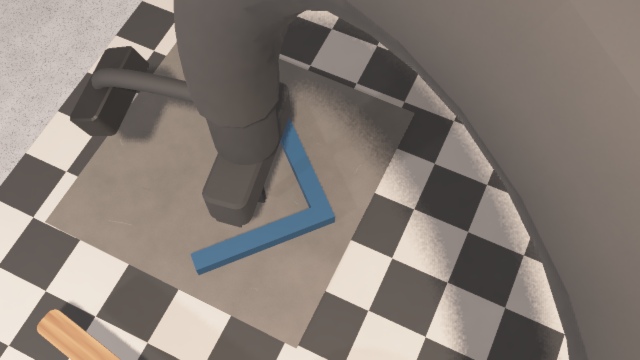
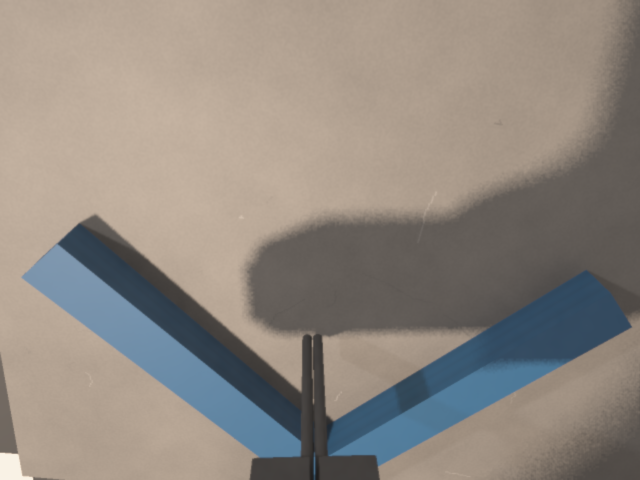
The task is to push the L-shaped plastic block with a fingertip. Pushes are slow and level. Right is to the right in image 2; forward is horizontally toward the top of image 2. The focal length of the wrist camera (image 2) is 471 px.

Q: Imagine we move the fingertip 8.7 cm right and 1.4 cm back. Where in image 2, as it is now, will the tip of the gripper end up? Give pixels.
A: [563, 373]

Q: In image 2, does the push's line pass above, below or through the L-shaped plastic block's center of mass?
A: Above it

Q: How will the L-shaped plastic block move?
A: It slides, and turns clockwise by about 15° (seen from above).

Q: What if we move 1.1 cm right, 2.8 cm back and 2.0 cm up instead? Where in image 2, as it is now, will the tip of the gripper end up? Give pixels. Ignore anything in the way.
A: [347, 456]

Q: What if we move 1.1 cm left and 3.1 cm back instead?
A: [281, 413]
